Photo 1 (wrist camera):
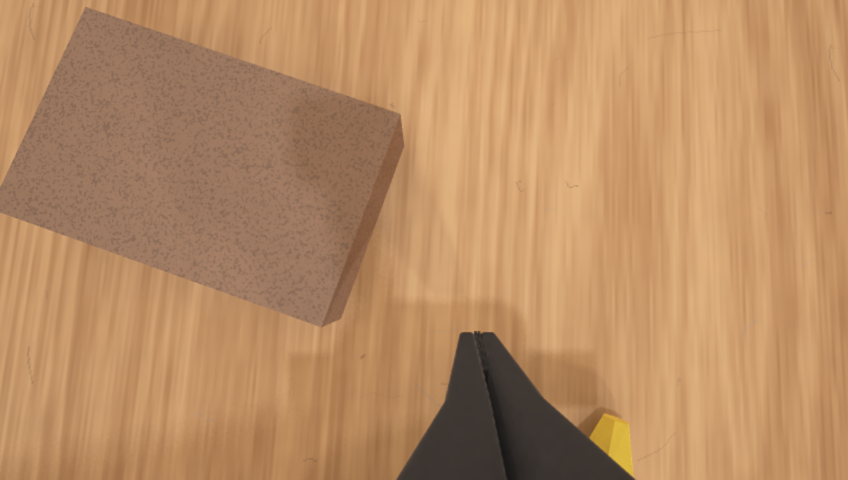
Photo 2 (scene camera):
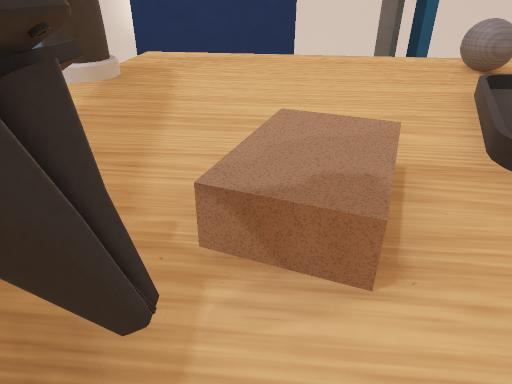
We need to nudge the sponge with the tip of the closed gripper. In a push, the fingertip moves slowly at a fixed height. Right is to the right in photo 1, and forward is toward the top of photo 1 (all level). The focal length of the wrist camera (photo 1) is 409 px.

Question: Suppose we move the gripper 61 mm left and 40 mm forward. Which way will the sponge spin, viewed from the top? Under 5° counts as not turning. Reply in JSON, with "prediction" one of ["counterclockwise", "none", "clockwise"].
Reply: {"prediction": "none"}

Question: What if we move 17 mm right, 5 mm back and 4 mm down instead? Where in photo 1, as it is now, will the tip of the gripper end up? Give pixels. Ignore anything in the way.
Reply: (522, 355)

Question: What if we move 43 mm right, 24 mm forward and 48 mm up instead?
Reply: (681, 269)
